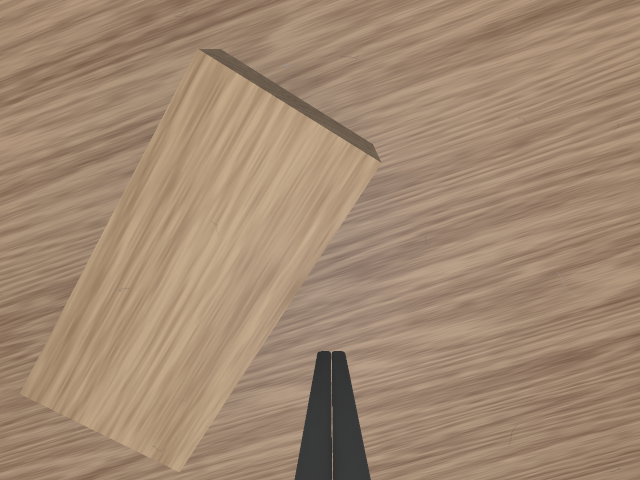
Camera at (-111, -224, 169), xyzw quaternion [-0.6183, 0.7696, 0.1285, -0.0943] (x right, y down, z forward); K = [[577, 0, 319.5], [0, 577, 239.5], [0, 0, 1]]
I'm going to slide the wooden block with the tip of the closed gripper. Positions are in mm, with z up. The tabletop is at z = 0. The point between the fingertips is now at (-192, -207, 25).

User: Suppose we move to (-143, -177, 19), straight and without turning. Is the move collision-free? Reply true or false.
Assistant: false
